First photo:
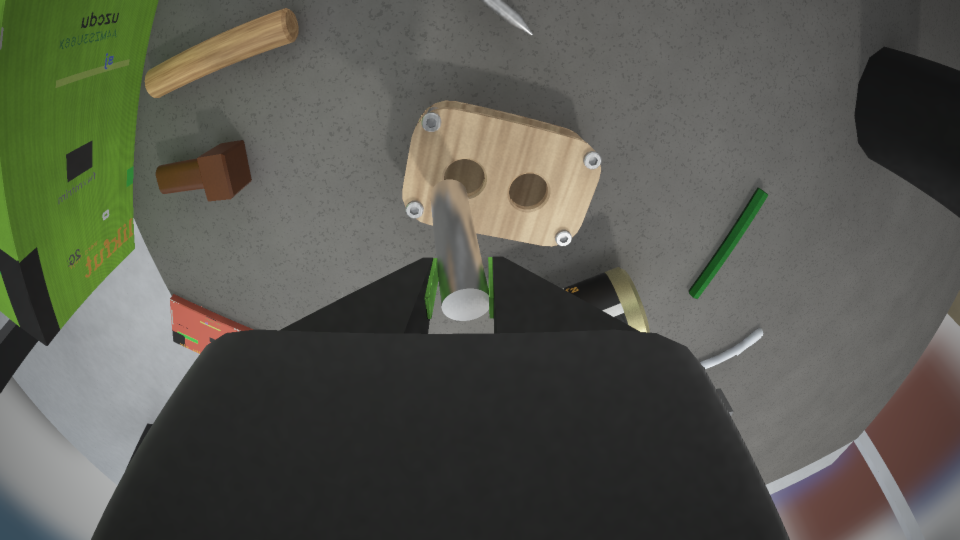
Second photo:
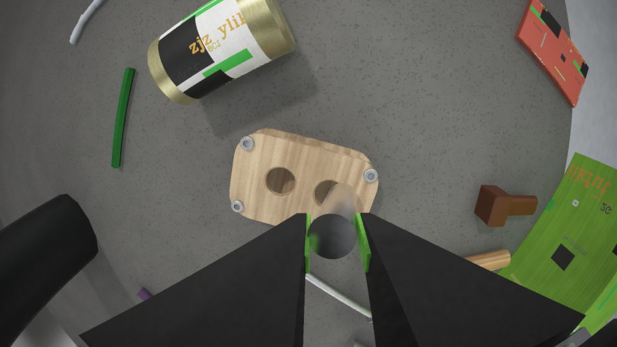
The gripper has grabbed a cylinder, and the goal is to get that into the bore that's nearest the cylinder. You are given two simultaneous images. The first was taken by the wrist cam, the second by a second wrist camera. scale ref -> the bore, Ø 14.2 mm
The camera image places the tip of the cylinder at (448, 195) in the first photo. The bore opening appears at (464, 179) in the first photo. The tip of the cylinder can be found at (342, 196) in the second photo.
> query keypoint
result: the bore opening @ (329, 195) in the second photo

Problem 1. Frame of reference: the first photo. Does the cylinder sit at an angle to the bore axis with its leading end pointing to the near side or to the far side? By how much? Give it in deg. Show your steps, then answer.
If it were straight, the cylinder would be seen about 23° from end-on
It's seen about 34° from end-on
Its tail end leans 34 - 23 = 11° to the far side, so its leading end points to the near side
Answer: near side, 11°
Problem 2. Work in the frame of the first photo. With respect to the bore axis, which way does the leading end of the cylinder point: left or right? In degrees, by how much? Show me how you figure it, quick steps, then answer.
Leading end at (448, 195)
30 mm back along its center line: (458, 256)
If it were straight, that would be at (446, 239)
The difference has a component of 11.8 px right
At about 3.71 px/mm, that's 11.8 / 3.71 = 3.2 mm
Its tail end leans asin(3.2 / 30) = 6° that way, so its leading end points left
Answer: left, 6°
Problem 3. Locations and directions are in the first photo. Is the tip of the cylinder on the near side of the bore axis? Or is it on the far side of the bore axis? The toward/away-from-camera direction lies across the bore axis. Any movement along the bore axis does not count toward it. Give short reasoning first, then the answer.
The first photo: leading end at (448, 195), bore at (464, 179)
The second photo: leading end at (342, 196), bore at (329, 195)
Let g be the gap along the axis, d the offset away from the first photo's camera, and s the offset to the right in the first photo
s ≈ -5.3 mm
In the first photo it looks 5.1 mm out along the axis: 0.35 g + 0.94 d + 0.05 s = 5.1
In the second photo it looks 0.5 mm out along the axis: 0.4 g - 0.92 d - 0.04 s = 0.5
Solving: g = 7.5 mm, d = 2.9 mm
Answer: far side
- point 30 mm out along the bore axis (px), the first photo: (466, 216)
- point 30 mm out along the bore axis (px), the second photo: (328, 229)
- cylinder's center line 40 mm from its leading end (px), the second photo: (334, 227)
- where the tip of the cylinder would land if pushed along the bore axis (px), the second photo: (341, 190)
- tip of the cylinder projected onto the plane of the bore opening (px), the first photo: (449, 186)
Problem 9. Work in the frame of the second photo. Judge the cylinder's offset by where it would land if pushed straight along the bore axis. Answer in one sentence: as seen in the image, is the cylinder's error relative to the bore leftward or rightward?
Its error is rightward.
